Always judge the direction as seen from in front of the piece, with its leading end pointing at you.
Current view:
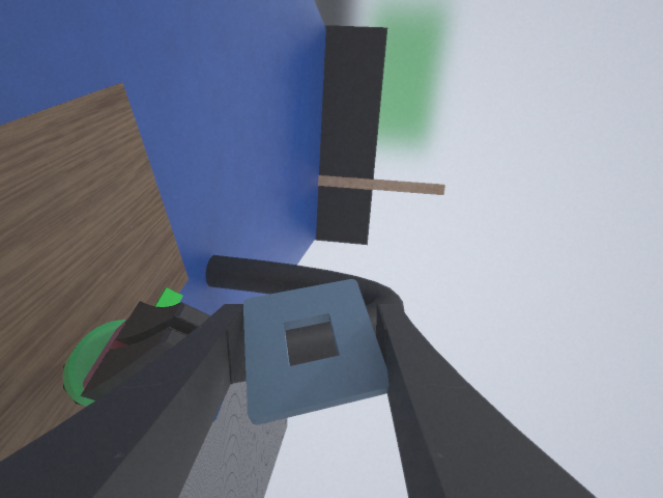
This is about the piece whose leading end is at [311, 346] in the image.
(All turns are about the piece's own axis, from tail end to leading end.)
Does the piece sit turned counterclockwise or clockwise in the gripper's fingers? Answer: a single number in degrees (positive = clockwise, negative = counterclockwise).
13
